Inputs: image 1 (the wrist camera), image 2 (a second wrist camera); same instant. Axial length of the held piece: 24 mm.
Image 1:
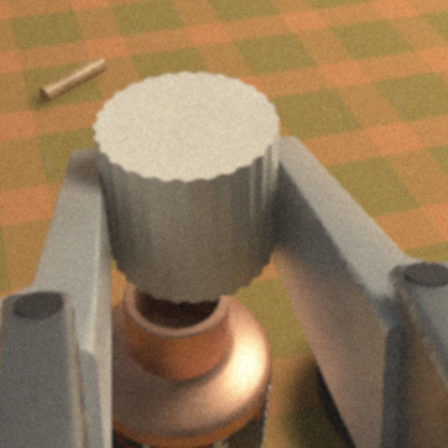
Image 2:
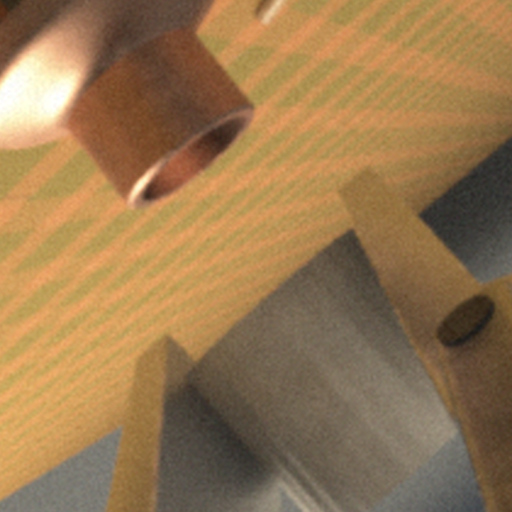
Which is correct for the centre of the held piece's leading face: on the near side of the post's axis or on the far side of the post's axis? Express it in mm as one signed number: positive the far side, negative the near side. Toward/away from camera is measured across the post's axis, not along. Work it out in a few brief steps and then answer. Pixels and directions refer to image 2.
Image 2: leading end at (273, 300), post at (194, 159)
Image 1: leading end at (192, 240), post at (176, 294)
Let g be the gap along the axis, d the offset away from image 2's camera, and s the offset to the right in image 2
s ≈ -3.3 mm
In image 2 it looks 18.6 mm out along the axis: 0.98 g + 0.21 d = 18.6
In image 1 it looks 8.8 mm out along the axis: 0.66 g + 0.75 d + 0.06 s = 8.8
Solving: g = 20.2 mm, d = -5.8 mm
So: -5.8

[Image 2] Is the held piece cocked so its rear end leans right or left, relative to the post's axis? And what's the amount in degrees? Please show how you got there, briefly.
Leading end at (273, 300)
20 mm back along its center line: (385, 428)
If it were straight, that would be at (379, 432)
The difference has a component of 7.3 px right
At about 8.51 px/mm, that's 7.3 / 8.51 = 0.9 mm
Its rear end leans asin(0.9 / 20) = 3° that way, so its leading end points left
So: 3° right
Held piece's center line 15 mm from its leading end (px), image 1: (188, 170)
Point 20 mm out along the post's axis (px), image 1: (175, 217)
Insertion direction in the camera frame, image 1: [-0.01, 0.76, 0.65]
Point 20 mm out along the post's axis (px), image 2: (294, 284)
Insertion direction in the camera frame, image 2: [-0.63, -0.78, 0.05]
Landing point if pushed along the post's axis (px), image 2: (166, 168)
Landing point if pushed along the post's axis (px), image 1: (192, 320)
